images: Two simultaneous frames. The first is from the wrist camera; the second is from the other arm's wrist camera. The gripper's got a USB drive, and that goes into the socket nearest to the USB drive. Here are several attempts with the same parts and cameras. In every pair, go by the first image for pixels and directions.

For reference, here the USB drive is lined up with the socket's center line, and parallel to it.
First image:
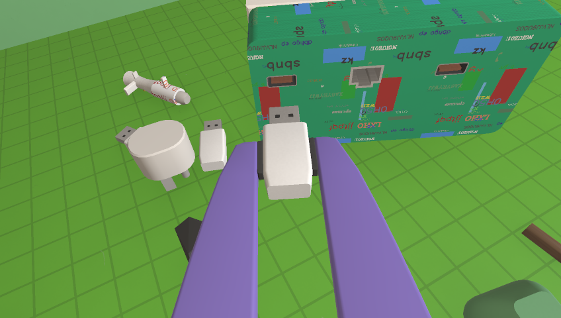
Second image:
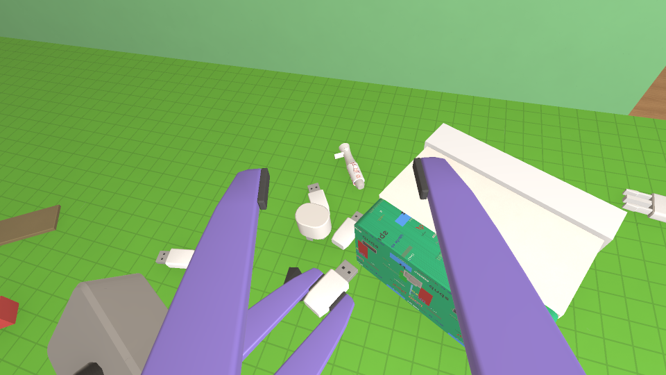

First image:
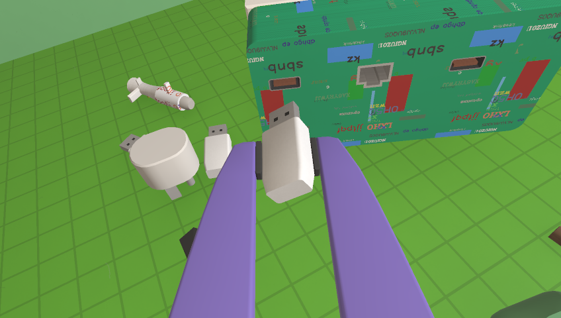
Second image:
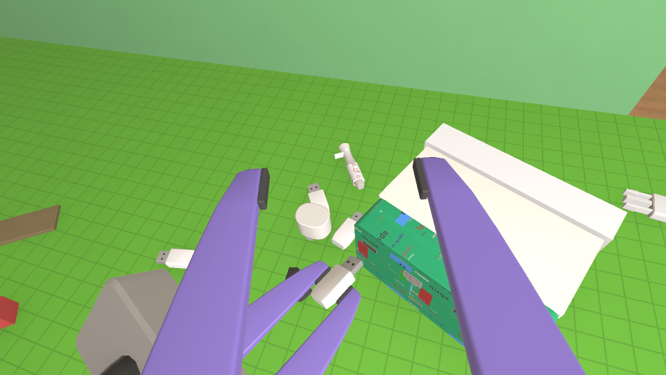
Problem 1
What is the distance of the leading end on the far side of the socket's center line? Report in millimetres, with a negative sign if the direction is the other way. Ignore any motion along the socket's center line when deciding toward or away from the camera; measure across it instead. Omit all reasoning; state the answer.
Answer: 4
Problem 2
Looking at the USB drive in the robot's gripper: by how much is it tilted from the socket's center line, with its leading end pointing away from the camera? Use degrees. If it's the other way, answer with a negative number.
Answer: 0
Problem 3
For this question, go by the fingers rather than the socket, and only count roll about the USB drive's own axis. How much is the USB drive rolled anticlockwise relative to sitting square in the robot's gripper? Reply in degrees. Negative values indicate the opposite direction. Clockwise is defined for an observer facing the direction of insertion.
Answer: 30
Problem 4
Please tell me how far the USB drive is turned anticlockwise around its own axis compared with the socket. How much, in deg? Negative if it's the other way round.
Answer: 28
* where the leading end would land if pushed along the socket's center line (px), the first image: (282, 91)
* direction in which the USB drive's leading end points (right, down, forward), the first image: [-0.03, -0.78, 0.63]
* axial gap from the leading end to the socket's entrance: 12 mm
